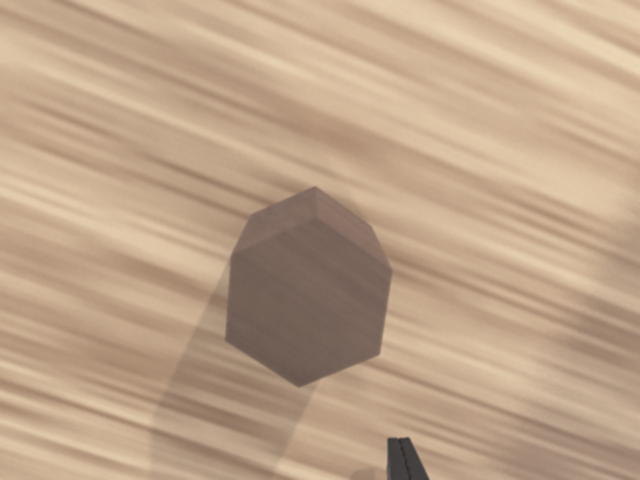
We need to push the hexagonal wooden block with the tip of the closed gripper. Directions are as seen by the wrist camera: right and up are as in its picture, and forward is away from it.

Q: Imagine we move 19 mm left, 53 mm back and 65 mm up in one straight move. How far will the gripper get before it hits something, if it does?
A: About 45 mm

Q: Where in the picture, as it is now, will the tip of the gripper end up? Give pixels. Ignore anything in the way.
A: (339, 231)

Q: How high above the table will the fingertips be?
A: 46 mm

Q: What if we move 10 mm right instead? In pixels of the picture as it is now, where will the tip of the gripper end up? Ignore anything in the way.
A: (430, 452)

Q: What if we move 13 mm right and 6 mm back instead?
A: (446, 460)

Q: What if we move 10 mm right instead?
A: (429, 452)

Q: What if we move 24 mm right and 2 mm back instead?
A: (479, 454)
